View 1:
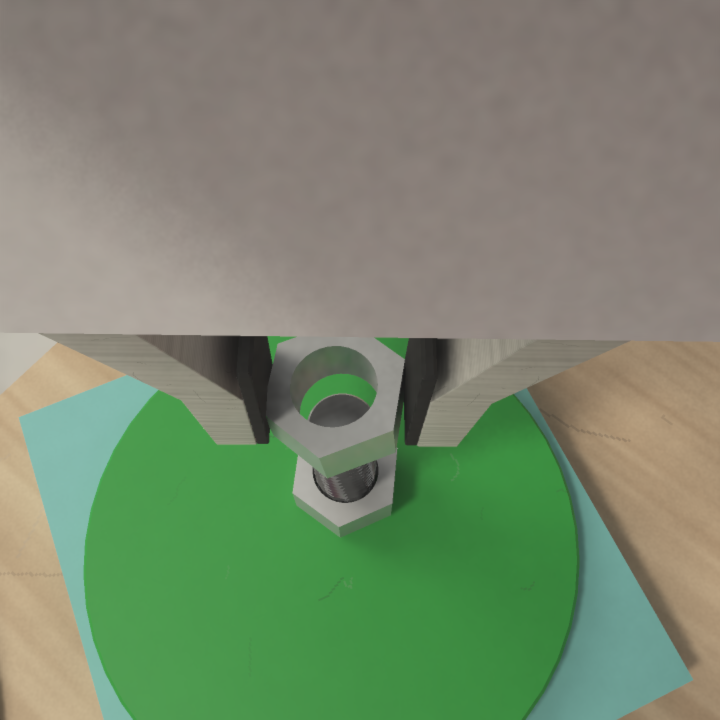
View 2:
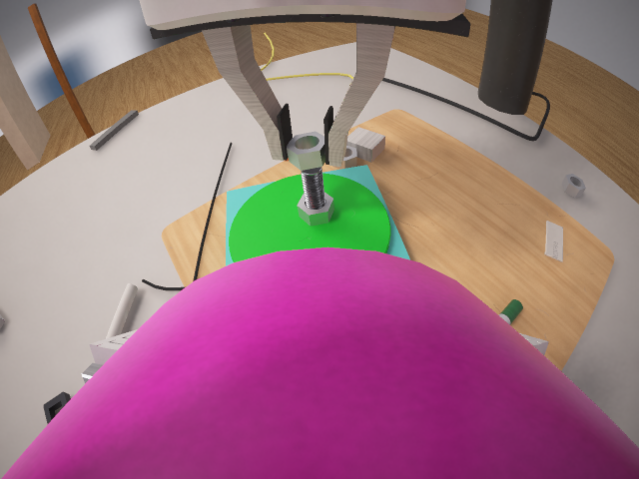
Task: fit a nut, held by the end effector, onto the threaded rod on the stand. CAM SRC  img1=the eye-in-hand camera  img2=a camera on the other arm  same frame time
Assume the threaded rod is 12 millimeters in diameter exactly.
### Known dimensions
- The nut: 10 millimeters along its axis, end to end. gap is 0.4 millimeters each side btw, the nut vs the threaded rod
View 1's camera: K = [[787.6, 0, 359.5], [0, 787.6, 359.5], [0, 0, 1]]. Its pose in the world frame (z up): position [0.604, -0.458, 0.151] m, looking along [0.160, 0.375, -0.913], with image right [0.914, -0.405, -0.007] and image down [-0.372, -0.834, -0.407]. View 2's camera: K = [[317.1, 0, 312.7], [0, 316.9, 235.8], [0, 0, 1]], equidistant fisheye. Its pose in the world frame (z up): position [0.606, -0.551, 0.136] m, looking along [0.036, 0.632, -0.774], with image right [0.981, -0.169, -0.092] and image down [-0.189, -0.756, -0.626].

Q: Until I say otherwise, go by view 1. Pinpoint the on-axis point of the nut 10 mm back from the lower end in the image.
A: (333, 386)

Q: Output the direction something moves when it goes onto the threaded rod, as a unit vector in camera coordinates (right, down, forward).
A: [0.01, 0.41, 0.91]

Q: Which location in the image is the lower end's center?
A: (340, 411)

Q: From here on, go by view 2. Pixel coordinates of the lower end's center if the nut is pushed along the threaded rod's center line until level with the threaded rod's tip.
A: (311, 167)

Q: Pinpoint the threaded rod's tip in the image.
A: (311, 167)

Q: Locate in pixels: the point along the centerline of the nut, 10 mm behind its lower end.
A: (306, 142)

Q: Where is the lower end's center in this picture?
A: (310, 158)

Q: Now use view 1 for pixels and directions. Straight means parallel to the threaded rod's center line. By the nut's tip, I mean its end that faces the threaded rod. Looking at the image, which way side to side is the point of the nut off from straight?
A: Right

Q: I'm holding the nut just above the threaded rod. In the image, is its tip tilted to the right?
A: Yes

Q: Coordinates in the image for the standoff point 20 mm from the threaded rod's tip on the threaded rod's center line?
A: (337, 378)

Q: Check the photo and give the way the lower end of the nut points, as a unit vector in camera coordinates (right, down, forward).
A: [0.08, 0.42, 0.90]

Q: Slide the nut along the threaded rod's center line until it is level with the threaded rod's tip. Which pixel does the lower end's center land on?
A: (341, 423)

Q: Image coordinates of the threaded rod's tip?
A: (341, 425)

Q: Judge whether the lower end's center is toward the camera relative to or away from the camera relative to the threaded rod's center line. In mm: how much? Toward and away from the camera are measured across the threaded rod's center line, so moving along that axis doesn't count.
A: away, 0.3 mm

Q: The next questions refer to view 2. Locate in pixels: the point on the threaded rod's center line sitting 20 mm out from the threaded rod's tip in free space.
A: (307, 136)

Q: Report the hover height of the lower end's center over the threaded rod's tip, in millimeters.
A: 6.0 mm

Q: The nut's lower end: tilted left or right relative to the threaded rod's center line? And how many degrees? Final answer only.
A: right, 3 deg
